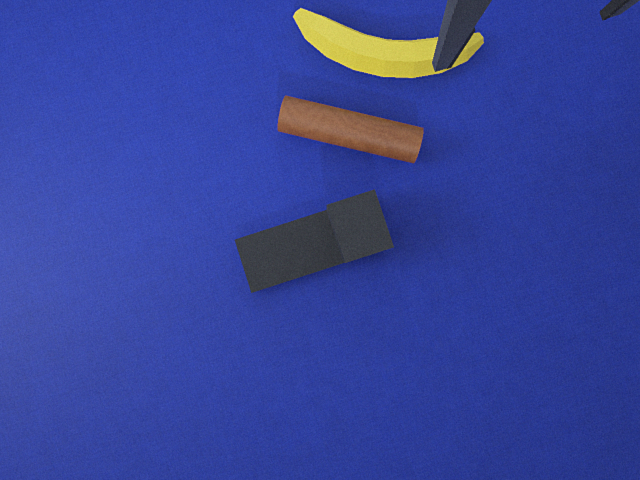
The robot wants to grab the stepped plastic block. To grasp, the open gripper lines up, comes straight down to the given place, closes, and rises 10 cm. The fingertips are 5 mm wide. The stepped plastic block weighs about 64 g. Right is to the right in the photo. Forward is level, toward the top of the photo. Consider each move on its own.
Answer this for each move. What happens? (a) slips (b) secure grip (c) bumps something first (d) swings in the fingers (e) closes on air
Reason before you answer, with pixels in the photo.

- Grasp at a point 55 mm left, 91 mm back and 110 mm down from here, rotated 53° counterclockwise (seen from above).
Open fingertips: [362, 295] and [398, 193]
Their height above the table: 9 mm
Way in: clear.
The fingers overlap it by 30 mm from their tips.
They meet a corner or a slope.
That's too steep for friction to hold.
Answer: a

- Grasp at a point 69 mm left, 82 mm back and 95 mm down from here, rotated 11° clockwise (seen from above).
Open fingertips: [304, 235] and [417, 223]
Their height above the table: 24 mm
Way in: clear.
The fingers overlap it by 15 mm from their tips.
Width at the pads: 32 mm
Once gripped, the pads press on it about 10° from head-on.
Weight: about 64 g
Center of mass: [333, 236], 17 mm horizontally from the middle of where it's gripped
The pads can hold that.
Answer: b

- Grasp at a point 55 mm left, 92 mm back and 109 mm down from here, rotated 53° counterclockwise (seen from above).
Open fingertips: [362, 297] and [398, 194]
Their height above the table: 10 mm
Way in: clear.
The fingers overlap it by 28 mm from their tips.
They meet a corner or a slope.
That's too steep for friction to hold.
Answer: a
